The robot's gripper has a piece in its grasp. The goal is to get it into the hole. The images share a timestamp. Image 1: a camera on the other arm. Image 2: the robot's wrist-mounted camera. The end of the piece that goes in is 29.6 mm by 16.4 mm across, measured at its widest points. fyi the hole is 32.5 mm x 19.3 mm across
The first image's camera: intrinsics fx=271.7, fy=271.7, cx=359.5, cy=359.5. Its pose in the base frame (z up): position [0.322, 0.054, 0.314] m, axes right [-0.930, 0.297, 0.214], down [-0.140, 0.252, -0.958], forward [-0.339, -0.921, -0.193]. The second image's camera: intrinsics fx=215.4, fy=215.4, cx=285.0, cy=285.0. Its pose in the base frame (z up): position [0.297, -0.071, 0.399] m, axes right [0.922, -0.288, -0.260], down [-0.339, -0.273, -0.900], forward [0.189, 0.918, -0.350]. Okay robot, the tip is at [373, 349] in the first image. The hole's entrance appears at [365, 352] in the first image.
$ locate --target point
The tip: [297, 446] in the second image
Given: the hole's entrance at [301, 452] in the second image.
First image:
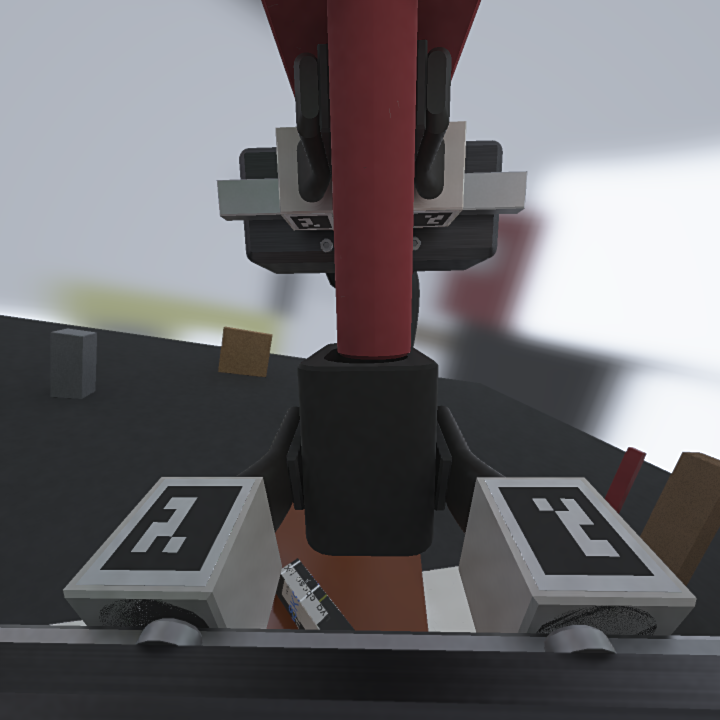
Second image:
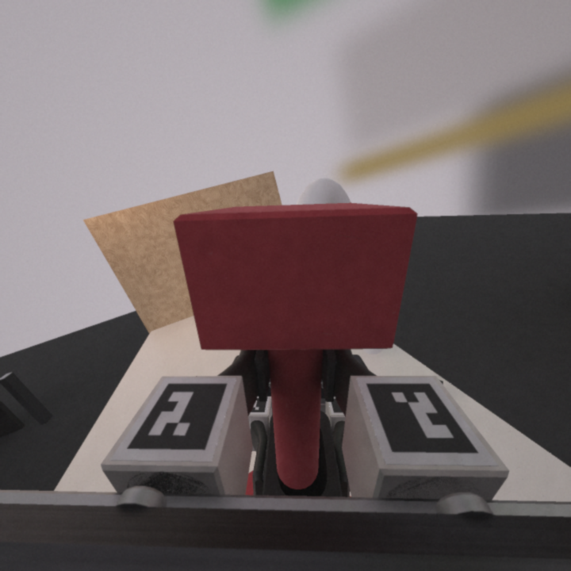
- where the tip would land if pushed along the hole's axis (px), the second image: [297, 448]
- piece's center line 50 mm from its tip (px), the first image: [371, 118]
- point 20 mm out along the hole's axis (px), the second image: [301, 420]
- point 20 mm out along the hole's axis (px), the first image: [364, 271]
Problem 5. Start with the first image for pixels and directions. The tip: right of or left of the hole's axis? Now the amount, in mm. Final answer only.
right, 1.9 mm
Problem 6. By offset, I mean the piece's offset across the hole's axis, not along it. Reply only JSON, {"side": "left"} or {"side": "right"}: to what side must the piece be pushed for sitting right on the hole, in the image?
{"side": "left"}
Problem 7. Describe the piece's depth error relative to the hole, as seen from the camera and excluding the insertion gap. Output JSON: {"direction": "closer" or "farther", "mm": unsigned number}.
{"direction": "closer", "mm": 1.5}
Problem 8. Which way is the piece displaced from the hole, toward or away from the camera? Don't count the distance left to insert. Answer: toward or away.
toward
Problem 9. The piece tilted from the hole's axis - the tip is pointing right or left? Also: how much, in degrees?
left, 0.1 degrees
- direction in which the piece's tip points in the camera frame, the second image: [0.03, 0.93, 0.37]
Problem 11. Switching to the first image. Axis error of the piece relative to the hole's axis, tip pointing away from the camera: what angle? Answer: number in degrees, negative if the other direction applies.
1.9
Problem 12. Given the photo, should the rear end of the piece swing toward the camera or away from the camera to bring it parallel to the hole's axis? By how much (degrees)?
away, 1.9 degrees
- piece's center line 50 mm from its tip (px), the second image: [295, 350]
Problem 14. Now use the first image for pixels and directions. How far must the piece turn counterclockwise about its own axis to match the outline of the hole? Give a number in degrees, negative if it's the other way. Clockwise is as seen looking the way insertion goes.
0.0
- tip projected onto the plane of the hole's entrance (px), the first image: [373, 353]
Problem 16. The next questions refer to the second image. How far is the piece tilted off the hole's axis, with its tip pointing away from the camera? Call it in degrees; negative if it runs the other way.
-1.9
